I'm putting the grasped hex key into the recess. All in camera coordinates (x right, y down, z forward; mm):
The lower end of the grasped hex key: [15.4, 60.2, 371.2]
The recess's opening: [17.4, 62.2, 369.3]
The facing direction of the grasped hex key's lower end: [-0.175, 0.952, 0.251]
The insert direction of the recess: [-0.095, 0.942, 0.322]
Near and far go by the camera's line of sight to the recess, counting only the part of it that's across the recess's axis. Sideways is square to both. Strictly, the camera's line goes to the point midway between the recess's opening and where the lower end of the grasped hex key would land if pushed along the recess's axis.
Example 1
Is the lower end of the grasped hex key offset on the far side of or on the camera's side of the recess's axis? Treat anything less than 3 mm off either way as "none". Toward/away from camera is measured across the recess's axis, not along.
none
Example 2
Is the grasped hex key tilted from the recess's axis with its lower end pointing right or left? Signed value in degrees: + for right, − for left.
-4
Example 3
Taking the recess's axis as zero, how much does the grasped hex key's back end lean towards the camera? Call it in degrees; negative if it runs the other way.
-5
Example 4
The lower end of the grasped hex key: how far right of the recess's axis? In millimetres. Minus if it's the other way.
-2.3
